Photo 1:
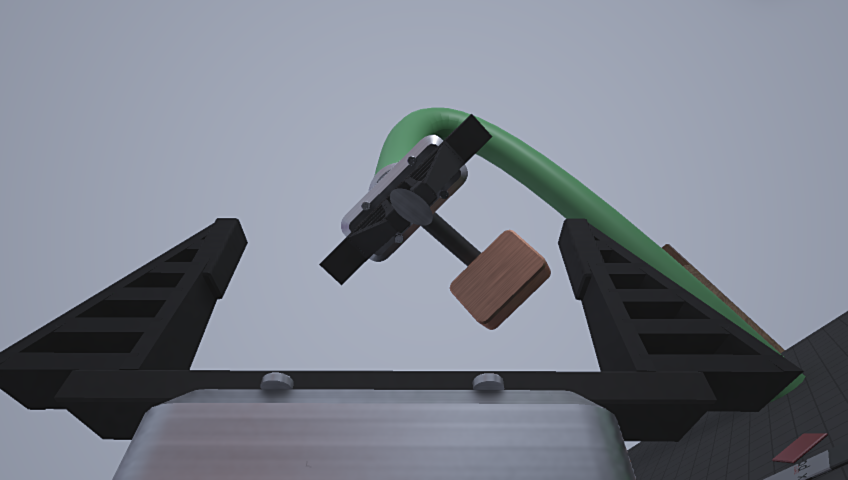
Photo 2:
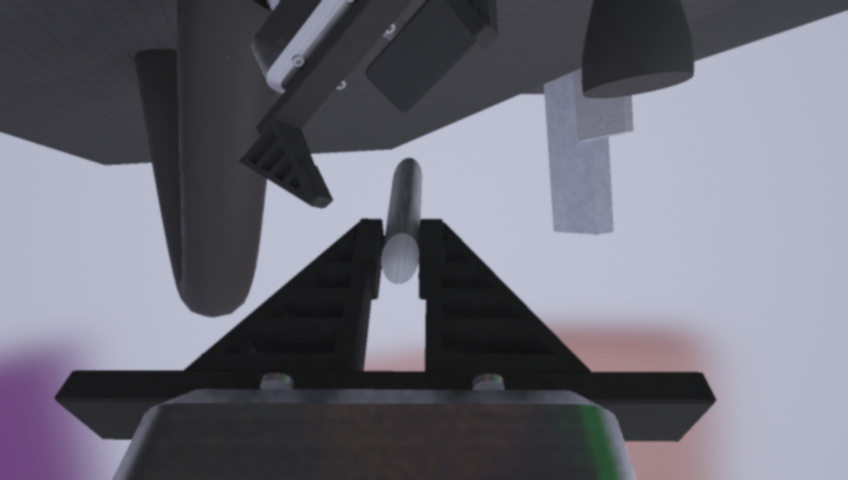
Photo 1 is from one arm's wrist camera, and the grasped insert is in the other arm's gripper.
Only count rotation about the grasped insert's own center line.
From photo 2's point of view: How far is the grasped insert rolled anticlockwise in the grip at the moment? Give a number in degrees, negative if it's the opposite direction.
-8
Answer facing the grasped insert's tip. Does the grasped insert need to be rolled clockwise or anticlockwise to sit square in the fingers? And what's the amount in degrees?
8 degrees clockwise
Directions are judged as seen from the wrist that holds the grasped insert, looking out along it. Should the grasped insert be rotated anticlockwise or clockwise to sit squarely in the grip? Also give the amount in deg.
8 degrees anticlockwise
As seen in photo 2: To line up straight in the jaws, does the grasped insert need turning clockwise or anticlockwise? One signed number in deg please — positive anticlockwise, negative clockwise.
8
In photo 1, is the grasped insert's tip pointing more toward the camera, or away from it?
Toward
